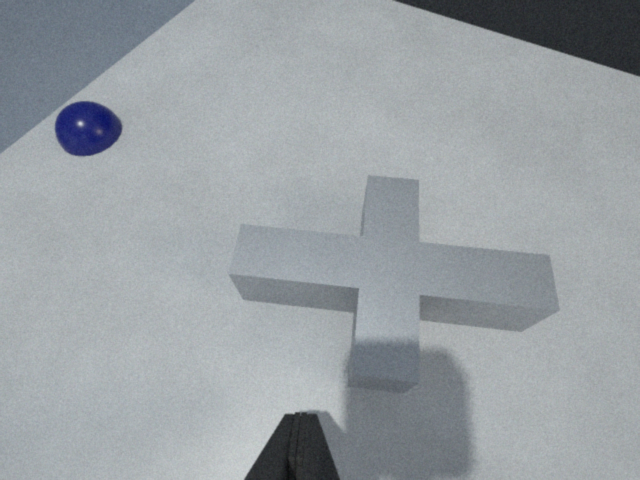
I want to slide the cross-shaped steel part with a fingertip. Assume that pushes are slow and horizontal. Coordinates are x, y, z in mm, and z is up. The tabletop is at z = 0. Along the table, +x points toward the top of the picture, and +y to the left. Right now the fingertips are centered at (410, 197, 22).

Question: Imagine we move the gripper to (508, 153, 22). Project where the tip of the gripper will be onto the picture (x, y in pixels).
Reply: (392, 212)

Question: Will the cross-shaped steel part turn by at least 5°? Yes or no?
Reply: Yes

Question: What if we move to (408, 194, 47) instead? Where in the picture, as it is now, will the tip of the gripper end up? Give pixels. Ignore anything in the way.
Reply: (306, 436)

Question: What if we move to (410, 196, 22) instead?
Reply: (303, 429)
